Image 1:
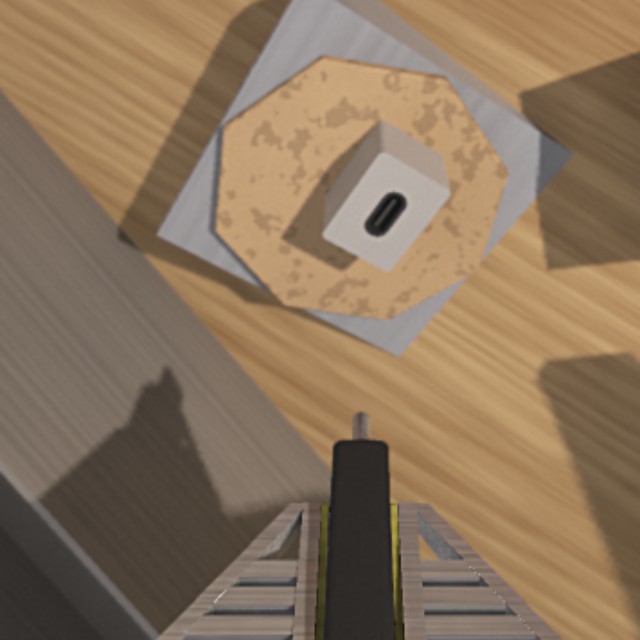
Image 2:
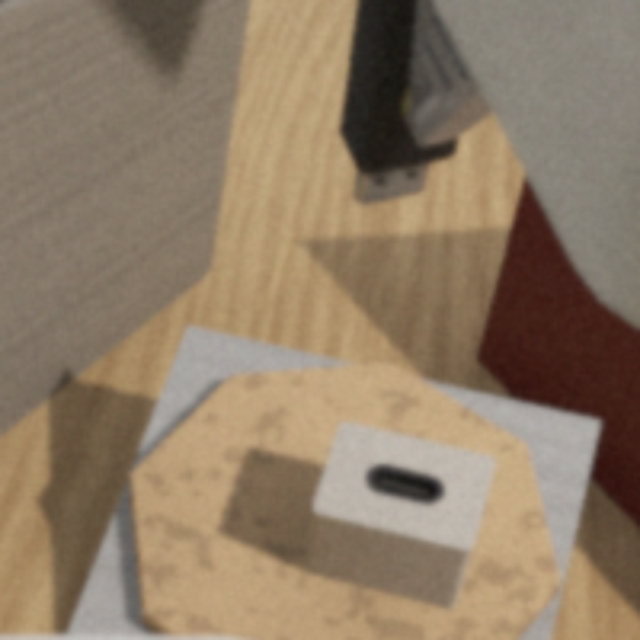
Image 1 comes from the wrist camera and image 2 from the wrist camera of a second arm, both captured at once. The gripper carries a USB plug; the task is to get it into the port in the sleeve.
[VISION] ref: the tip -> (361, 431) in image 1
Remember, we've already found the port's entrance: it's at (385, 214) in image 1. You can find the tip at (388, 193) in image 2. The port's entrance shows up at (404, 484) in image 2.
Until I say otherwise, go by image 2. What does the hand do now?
Turn the USB plug 33° clockwise, as seen from its tail end. Move the USB plug 9 mm to the right and 1 mm toward the viewer. Then guide it straight in.
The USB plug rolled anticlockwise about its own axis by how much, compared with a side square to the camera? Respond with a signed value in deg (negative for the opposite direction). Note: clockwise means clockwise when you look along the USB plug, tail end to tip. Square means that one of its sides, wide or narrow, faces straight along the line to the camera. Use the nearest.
26
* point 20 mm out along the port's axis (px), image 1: (388, 271)
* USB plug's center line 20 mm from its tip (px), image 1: (360, 544)
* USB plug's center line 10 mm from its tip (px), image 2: (400, 122)
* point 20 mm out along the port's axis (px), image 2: (425, 391)
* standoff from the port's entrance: 51 mm
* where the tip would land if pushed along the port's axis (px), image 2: (343, 469)
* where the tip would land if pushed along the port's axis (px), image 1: (361, 246)
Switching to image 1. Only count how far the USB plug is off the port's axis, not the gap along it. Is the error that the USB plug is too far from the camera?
Yes
